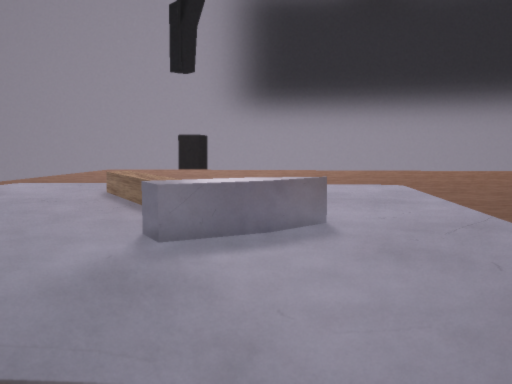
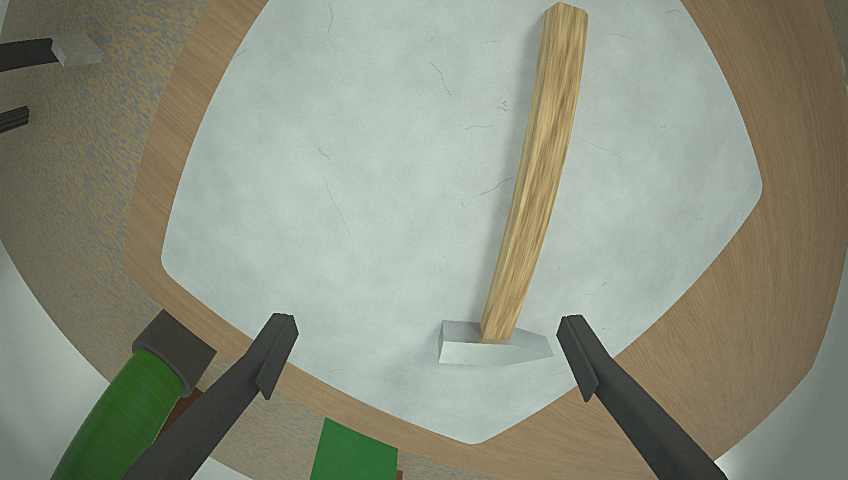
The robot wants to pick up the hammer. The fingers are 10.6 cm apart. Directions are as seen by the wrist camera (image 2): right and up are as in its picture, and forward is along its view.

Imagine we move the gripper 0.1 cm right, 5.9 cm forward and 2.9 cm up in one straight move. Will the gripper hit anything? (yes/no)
yes

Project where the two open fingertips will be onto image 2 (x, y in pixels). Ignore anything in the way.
(336, 249) and (519, 250)

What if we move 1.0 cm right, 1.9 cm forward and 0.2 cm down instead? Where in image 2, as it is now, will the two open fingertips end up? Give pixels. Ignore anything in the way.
(331, 319) and (560, 318)

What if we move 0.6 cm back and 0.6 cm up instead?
(289, 313) and (565, 315)

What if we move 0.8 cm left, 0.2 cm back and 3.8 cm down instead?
(287, 405) and (532, 412)

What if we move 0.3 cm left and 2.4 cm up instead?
(287, 266) and (555, 267)
